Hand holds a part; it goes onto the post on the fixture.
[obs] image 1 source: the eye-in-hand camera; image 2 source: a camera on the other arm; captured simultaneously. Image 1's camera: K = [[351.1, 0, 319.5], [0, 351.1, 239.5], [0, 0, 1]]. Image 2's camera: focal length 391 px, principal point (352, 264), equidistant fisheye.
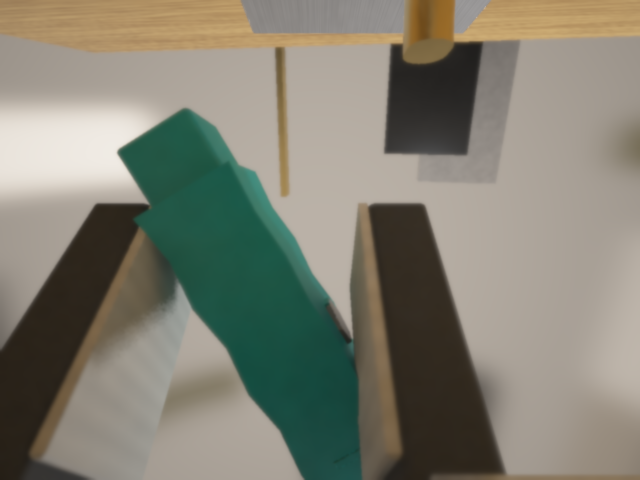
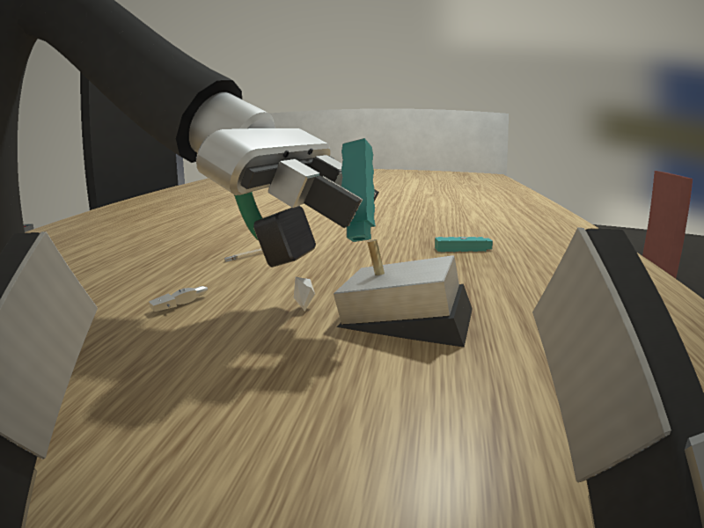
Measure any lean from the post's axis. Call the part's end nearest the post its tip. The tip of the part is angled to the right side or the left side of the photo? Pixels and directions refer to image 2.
It is angled to the left side.
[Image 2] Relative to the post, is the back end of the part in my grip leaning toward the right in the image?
Yes
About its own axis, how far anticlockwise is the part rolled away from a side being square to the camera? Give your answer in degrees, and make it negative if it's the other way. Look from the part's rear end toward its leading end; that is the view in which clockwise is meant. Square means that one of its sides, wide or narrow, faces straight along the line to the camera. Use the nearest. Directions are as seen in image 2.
-24
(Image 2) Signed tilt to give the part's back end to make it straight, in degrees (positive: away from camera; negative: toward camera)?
-28°
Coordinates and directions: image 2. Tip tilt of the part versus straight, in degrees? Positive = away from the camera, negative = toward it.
-28°
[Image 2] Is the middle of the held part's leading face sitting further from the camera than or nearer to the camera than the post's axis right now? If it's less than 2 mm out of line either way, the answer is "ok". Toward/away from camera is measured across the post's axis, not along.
Nearer
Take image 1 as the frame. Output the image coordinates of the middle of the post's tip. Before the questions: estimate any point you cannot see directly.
(427, 52)
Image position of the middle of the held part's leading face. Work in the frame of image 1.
(170, 137)
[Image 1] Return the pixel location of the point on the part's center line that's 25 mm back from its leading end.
(263, 286)
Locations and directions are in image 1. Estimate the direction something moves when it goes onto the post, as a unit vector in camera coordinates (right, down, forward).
[0.00, -0.99, -0.11]
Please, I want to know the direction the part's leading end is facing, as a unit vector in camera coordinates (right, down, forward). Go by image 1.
[-0.51, -0.86, -0.11]
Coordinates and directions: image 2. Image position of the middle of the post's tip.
(371, 240)
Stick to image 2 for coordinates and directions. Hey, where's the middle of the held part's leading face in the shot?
(358, 238)
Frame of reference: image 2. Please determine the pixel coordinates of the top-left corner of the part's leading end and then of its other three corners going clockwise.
(345, 237), (364, 234), (371, 239), (353, 242)
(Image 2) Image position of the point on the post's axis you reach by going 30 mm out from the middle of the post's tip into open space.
(362, 199)
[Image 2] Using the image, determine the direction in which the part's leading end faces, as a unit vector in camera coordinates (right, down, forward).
[0.01, 0.97, -0.25]
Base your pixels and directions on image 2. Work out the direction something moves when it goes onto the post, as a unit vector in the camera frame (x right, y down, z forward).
[0.23, 0.95, 0.23]
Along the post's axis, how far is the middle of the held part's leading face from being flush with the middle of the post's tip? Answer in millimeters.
9.4 mm
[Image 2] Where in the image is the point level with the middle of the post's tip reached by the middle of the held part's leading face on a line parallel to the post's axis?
(362, 253)
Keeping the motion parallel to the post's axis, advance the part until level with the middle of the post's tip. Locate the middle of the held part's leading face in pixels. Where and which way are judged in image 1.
(167, 67)
